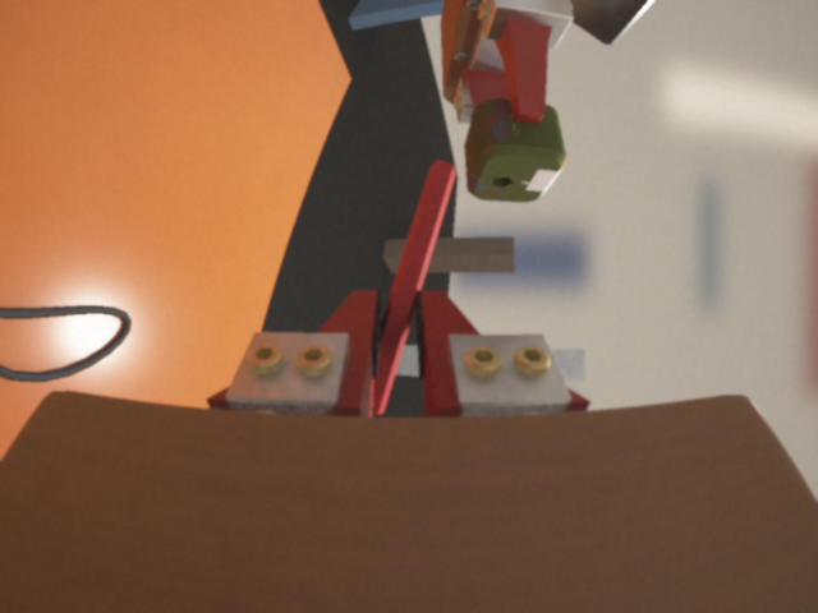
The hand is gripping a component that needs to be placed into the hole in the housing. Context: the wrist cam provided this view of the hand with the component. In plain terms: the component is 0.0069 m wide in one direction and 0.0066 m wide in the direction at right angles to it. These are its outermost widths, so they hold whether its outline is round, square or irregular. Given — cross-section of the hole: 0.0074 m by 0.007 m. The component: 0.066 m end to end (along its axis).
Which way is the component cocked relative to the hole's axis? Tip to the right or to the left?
Right
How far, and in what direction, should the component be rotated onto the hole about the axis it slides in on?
22.2 degrees counterclockwise
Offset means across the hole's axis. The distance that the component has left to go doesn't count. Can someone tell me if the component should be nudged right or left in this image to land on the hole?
It should be nudged right.
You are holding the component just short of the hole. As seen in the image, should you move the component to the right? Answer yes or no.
Yes
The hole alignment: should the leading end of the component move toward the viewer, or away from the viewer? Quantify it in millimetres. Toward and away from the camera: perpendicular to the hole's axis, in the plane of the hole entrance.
Away, 25.4 mm
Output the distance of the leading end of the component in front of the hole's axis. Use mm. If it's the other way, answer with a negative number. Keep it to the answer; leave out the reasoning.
25.4
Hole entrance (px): (502, 182)
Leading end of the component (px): (444, 166)
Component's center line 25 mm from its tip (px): (418, 250)
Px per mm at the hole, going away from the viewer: 1.4
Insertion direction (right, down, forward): [0.00, -0.99, 0.17]
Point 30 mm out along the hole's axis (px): (509, 268)
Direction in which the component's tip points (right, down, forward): [0.29, -0.95, 0.15]
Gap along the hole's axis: 7.9 mm
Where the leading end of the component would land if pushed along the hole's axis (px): (443, 142)
